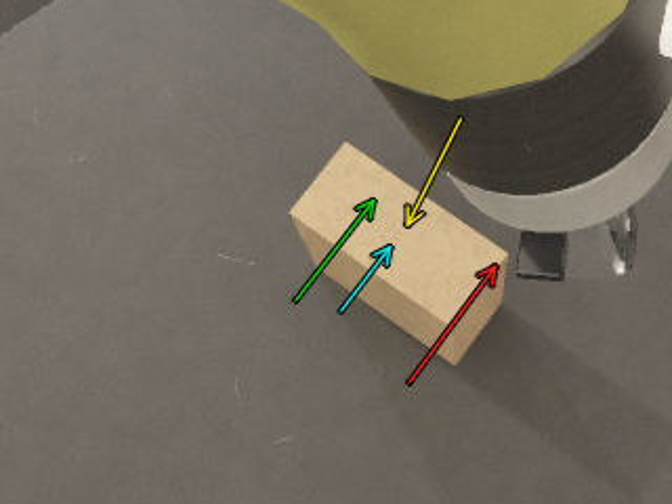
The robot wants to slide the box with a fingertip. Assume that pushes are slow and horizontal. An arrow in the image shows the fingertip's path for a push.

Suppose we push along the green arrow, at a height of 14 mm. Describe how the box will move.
It slides, and turns clockwise by about 50° (seen from above).
